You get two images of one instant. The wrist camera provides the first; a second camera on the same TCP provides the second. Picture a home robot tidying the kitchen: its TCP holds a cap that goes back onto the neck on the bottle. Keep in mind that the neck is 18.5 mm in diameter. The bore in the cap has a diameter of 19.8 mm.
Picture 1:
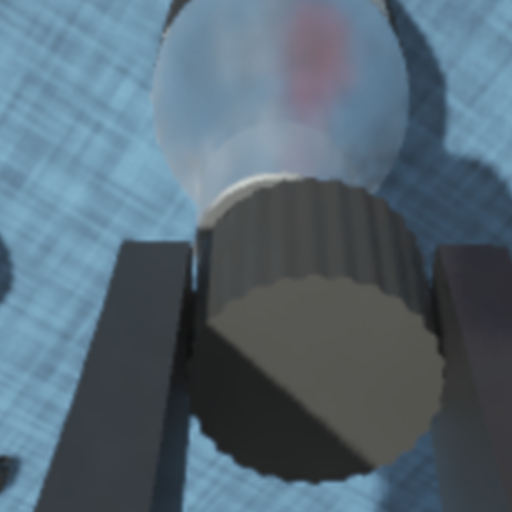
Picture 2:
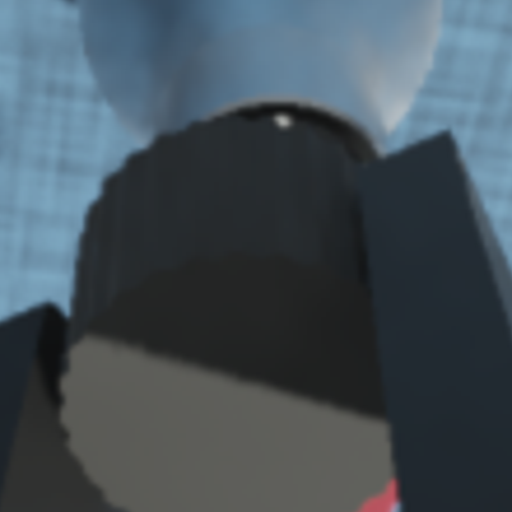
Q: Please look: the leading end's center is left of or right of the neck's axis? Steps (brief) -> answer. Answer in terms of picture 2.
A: Leading end at [238, 262], neck at [274, 211]
Gap along the axis ≈ 5.1 mm
Pushed straight on, it lands at [236, 226]
Its miss has a component of 38.3 px left
Scale that way ≈ 13.42 px/mm
Offset = 38.3 / 13.42 = 2.9 mm
Final answer: Left
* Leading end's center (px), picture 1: [310, 281]
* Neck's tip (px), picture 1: [280, 254]
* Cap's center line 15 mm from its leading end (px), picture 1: [313, 369]
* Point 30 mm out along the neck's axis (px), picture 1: [280, 439]
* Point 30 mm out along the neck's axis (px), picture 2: [293, 465]
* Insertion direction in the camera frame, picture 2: [0.01, -0.61, 0.79]
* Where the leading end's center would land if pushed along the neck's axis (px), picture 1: [309, 255]
